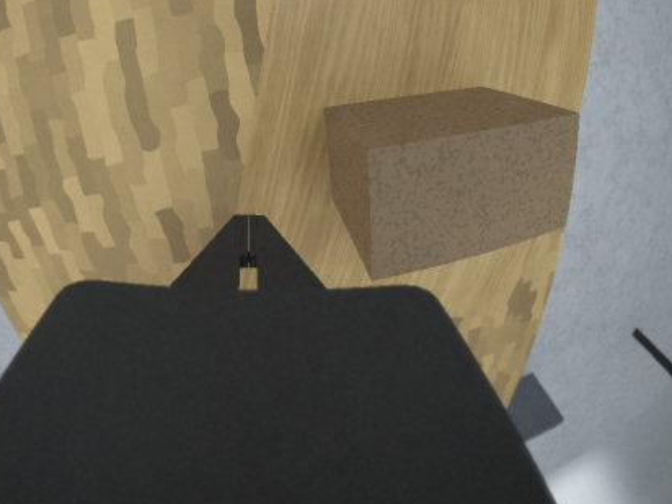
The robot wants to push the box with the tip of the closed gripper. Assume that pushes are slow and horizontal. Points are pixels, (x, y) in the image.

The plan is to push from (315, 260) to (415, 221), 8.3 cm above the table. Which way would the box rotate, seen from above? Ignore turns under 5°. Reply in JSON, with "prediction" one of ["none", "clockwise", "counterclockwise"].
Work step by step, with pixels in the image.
In the image, it goes mostly right.
The center of mass is at (444, 163). Projected to the push's height, it's at (481, 190).
The push's line passes through the center of mass.
Pushing right, through the center of mass, slides it with almost no turn.
Answer: {"prediction": "none"}
